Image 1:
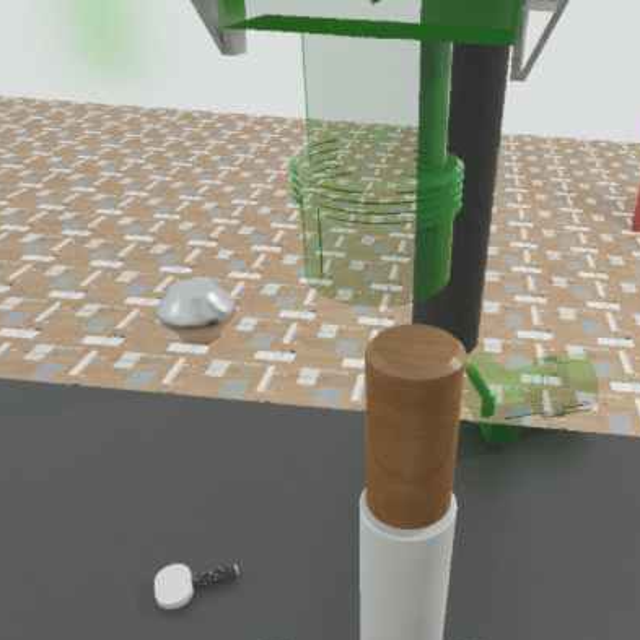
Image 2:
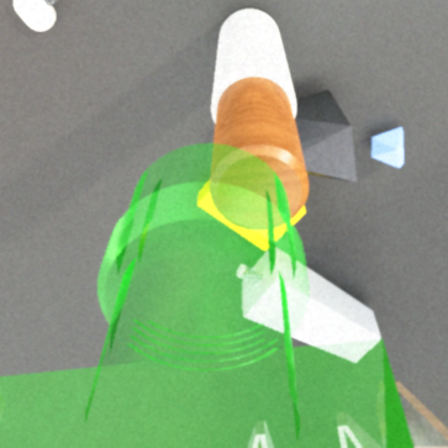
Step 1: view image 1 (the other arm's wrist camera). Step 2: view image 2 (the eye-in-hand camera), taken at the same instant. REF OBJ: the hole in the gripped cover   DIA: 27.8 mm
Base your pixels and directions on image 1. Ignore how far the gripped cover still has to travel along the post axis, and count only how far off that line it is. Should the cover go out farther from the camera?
No
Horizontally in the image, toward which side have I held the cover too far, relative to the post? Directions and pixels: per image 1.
The left.
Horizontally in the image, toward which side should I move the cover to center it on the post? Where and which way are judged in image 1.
The right.
